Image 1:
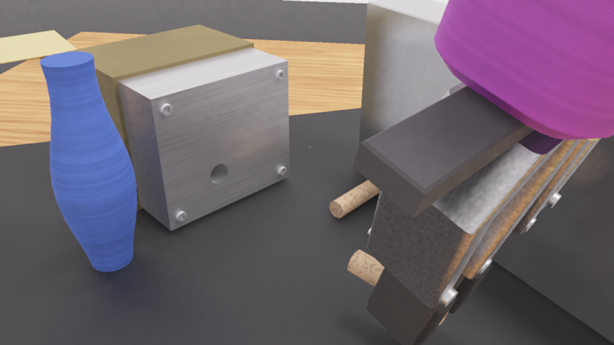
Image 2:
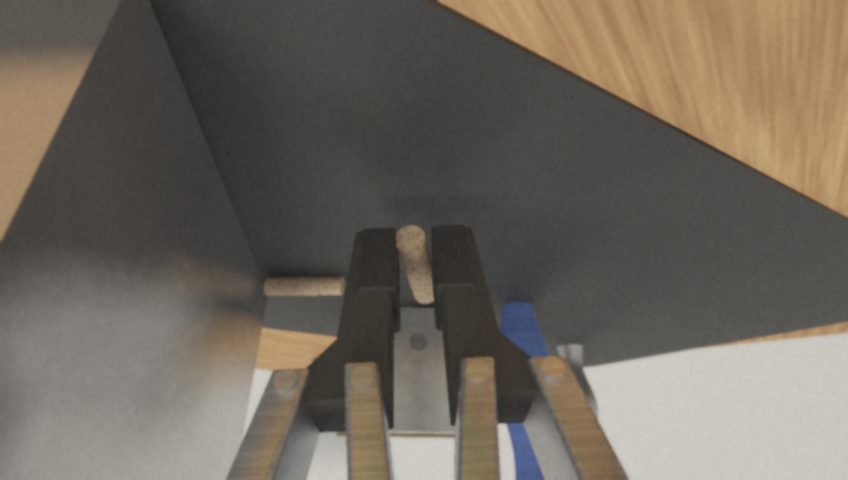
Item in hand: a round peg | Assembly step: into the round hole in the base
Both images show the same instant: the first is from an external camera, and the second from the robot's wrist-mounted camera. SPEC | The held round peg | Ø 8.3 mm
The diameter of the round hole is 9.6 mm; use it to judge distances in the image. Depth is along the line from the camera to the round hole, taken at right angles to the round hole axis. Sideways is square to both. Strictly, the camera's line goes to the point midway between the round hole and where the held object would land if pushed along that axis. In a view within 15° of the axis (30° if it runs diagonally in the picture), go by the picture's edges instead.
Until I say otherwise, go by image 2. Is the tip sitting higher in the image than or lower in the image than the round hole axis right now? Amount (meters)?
lower, 0.0020 m

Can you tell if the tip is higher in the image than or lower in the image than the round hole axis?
lower

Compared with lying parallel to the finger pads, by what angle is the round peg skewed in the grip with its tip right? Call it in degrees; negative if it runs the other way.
7

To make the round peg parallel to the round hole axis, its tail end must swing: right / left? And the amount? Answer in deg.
right, 8 degrees

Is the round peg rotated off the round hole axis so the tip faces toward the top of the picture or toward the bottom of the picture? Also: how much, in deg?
down, 6 degrees

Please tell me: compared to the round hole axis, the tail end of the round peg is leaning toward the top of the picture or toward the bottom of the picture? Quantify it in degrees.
up, 6 degrees

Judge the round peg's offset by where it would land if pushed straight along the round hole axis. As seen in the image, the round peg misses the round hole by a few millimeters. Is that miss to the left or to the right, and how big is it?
To the right, 2.7 mm

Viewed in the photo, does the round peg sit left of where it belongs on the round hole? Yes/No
No
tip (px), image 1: (354, 260)
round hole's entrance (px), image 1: (219, 173)
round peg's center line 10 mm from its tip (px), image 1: (379, 274)
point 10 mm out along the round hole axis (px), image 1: (232, 181)
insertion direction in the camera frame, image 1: [-0.69, -0.37, 0.63]
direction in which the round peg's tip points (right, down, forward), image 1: [-0.78, -0.40, 0.49]
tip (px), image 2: (425, 292)
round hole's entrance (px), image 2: (418, 341)
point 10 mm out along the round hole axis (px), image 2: (418, 337)
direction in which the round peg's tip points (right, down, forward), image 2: [0.14, 0.52, 0.85]
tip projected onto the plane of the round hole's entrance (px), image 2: (423, 345)
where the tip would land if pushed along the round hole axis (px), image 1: (214, 171)
